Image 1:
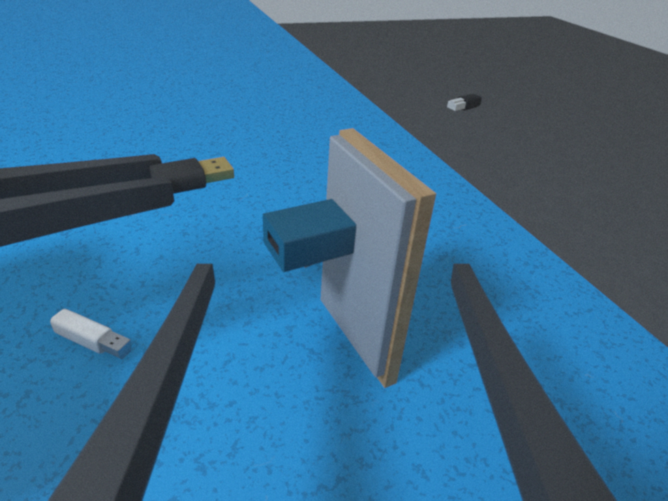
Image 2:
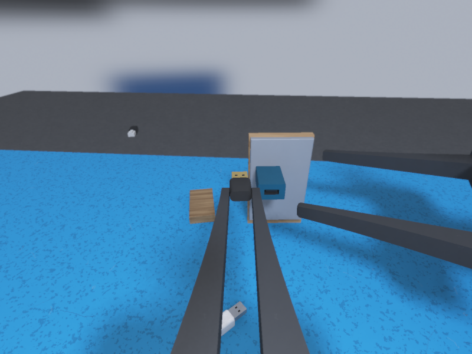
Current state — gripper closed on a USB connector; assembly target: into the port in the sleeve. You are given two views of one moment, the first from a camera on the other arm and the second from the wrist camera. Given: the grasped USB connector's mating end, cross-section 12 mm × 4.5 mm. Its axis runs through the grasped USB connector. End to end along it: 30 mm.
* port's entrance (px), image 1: (273, 242)
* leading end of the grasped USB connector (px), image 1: (229, 167)
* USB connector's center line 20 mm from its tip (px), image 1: (181, 175)
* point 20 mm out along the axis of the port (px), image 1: (225, 254)
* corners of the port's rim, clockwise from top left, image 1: (267, 229), (278, 245), (278, 256), (267, 239)
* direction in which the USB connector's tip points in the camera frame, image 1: [0.88, -0.24, 0.41]
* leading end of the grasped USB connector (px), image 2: (239, 174)
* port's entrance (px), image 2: (271, 192)
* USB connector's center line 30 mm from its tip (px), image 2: (240, 196)
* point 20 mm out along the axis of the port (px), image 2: (274, 206)
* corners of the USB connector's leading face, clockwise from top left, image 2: (231, 171), (247, 171), (247, 176), (231, 176)
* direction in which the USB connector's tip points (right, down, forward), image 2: [-0.04, -0.52, 0.85]
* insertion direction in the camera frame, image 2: [-0.02, -0.52, 0.85]
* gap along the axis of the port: 8 mm
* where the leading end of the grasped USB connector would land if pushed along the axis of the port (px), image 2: (239, 169)
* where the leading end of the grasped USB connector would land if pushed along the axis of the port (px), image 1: (248, 164)
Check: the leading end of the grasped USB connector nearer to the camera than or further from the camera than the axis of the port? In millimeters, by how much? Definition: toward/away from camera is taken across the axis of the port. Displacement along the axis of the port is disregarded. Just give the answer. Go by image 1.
further, 11 mm
